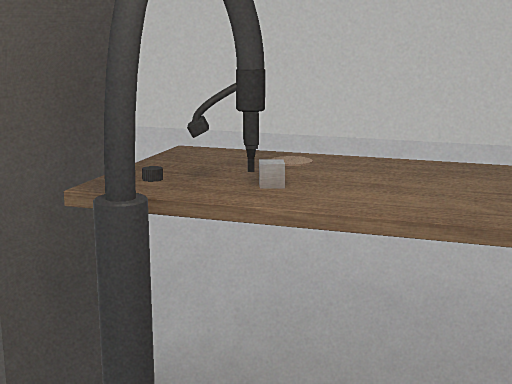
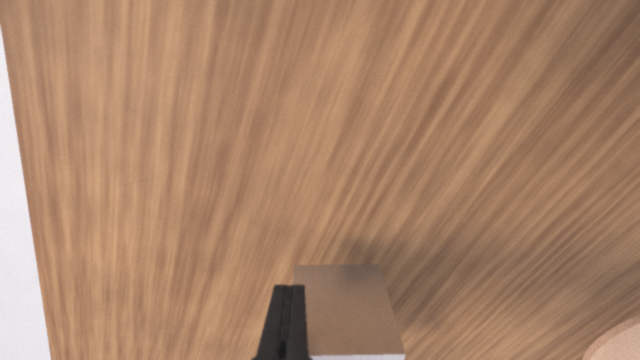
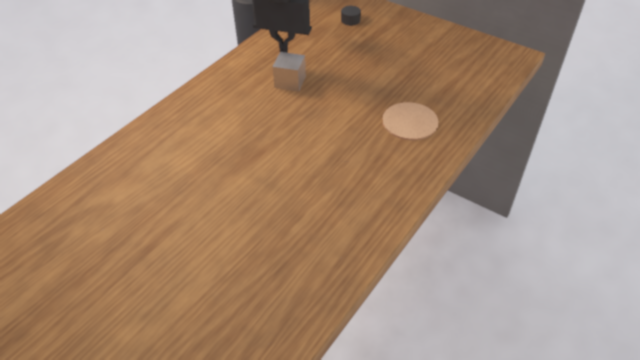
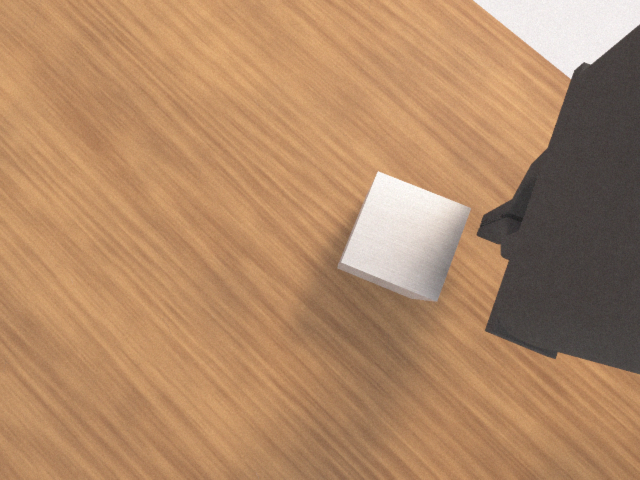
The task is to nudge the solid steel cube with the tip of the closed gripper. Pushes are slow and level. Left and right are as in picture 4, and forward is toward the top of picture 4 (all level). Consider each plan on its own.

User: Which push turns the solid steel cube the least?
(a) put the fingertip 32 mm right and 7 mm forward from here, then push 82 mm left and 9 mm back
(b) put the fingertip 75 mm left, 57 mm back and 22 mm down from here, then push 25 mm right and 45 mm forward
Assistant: (b)
